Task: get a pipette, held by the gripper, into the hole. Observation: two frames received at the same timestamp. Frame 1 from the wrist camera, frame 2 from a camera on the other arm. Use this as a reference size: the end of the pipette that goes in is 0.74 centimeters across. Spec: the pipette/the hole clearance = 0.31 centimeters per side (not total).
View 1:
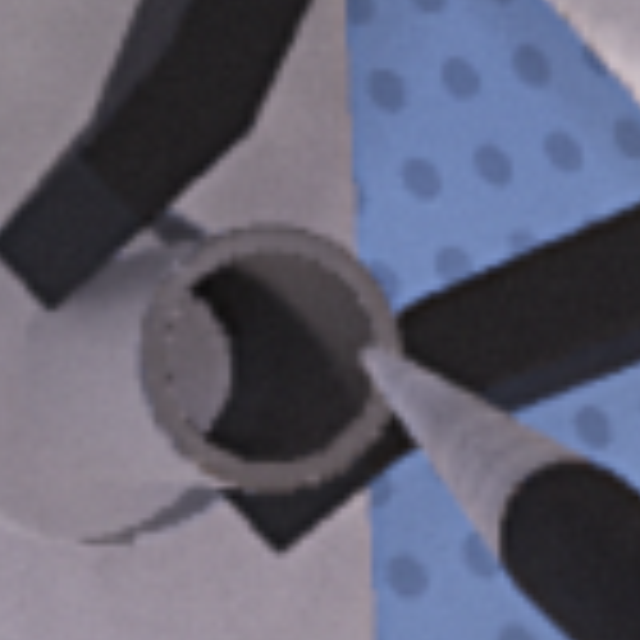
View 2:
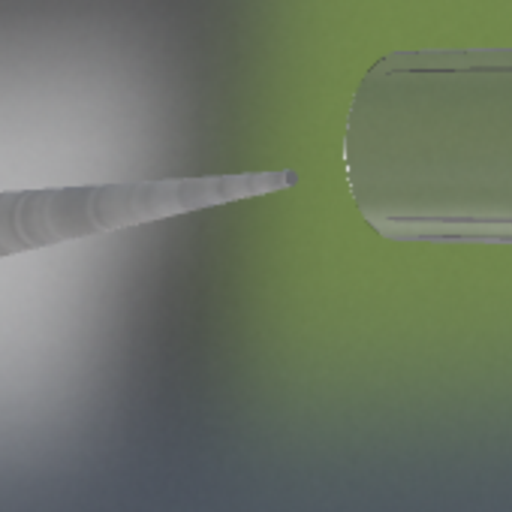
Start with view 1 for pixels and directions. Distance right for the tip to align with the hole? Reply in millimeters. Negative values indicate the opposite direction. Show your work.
Tip at [372, 355], hole at [272, 357]
Gap along the axis ≈ 10.0 mm
Pushed straight in, it lands at [337, 357]
Its miss has a component of 65.1 px right
Scale that way ≈ 15.49 px/mm
Offset = 65.1 / 15.49 = 4.2 mm
So: -4.2
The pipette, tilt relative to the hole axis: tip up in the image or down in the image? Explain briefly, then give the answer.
Tip at [372, 355]
50 mm back along its center line: [566, 529]
If it were straight, that would be at [595, 337]
The difference has a component of 192.0 px down in the image
At about 20.19 px/mm, that's 192.0 / 20.19 = 9.5 mm
Its back end leans asin(9.5 / 50) = 11° that way, so its tip points up in the image
So: up
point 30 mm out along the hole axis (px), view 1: [376, 348]
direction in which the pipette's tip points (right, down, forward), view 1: [-0.24, -0.21, 0.95]
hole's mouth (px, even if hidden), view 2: [400, 145]
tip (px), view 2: [291, 178]
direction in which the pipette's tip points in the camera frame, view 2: [0.79, -0.18, -0.59]
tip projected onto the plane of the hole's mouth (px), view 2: [380, 179]
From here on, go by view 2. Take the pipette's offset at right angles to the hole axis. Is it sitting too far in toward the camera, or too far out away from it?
Too far in toward the camera
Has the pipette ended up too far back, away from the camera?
No
